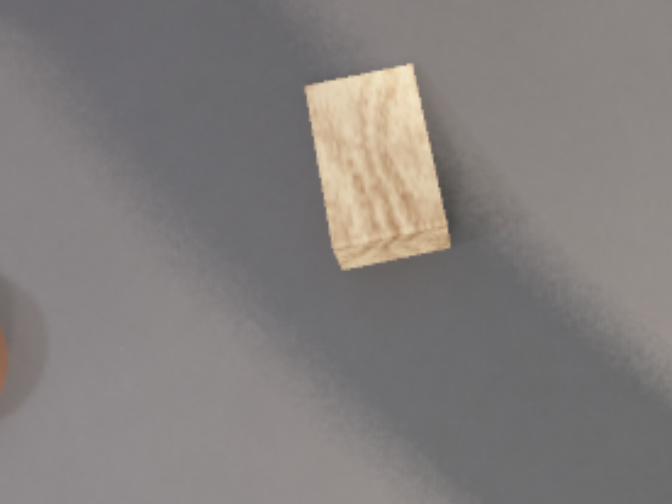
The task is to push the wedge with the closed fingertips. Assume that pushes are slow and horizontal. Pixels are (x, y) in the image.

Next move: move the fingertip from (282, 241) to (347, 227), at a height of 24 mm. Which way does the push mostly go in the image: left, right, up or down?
right

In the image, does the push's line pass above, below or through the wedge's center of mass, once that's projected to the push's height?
Below it

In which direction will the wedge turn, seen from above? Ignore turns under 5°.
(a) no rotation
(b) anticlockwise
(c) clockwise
b
